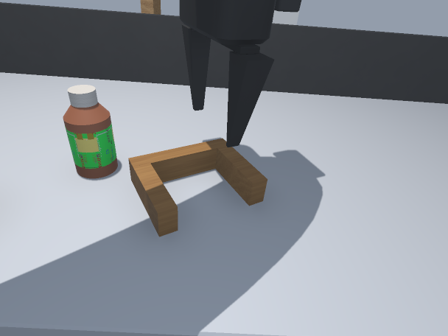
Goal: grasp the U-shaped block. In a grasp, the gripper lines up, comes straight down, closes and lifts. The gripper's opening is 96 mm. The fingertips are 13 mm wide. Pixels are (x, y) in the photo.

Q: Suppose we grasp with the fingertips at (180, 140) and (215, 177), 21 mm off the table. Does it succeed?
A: Yes
